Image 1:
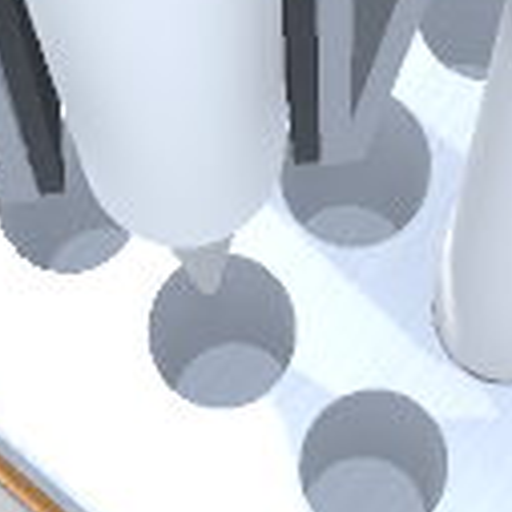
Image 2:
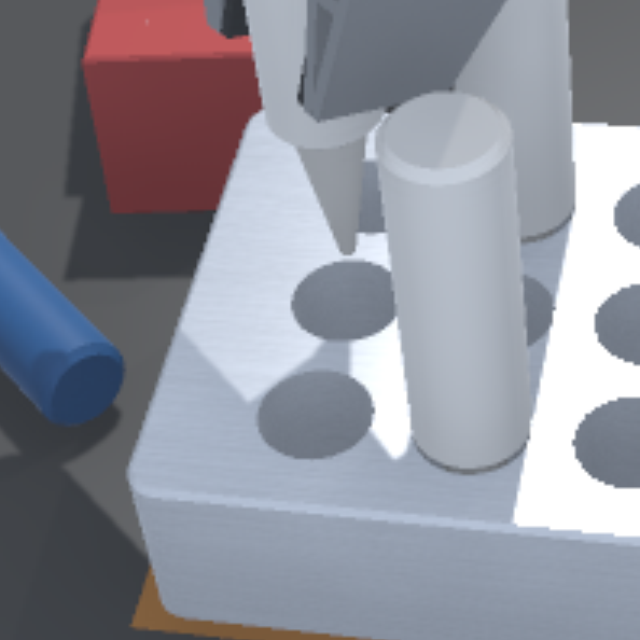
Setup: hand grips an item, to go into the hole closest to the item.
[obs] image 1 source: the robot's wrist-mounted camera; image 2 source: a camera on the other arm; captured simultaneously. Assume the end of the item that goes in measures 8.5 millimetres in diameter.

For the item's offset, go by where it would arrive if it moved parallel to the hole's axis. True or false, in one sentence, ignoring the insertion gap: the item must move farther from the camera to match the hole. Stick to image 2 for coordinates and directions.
False, it must not move farther from the camera.
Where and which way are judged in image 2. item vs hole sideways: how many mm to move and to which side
0.9 mm, left
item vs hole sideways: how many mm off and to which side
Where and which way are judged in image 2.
0.9 mm, right
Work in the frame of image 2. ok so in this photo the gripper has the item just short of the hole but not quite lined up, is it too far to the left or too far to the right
too far to the right
